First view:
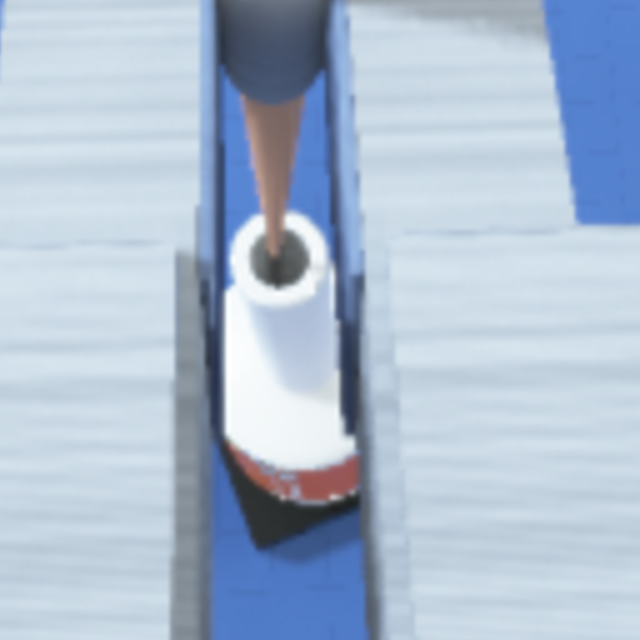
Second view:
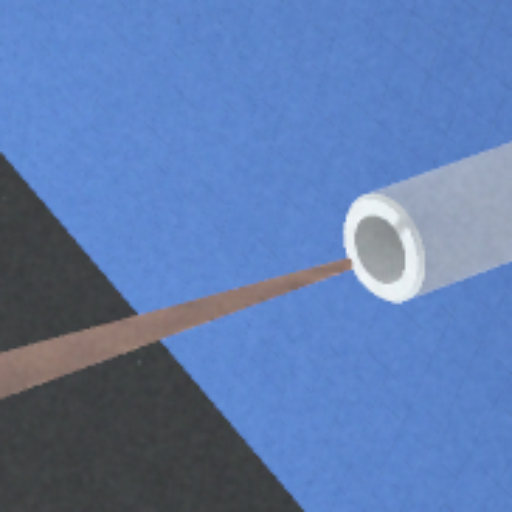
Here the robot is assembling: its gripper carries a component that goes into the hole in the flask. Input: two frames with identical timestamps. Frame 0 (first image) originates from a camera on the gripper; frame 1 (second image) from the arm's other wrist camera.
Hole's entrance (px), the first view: (279, 257)
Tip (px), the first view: (274, 251)
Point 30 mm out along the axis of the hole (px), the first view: (262, 176)
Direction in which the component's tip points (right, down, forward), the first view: [-0.02, 0.40, 0.92]
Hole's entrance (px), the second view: (379, 249)
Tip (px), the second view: (348, 263)
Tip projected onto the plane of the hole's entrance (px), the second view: (378, 252)
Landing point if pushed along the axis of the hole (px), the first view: (276, 258)

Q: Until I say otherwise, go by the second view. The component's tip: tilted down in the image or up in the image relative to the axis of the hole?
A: Down

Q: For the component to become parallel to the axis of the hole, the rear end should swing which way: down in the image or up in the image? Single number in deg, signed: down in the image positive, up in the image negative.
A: 2

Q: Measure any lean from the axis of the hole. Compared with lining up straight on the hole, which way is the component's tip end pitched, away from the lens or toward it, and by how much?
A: Away from the lens, 2°

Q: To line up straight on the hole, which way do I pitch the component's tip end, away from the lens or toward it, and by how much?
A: Toward the lens, 2°

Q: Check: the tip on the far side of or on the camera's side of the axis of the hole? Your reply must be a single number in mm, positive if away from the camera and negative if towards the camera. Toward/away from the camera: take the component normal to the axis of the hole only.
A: 0.2
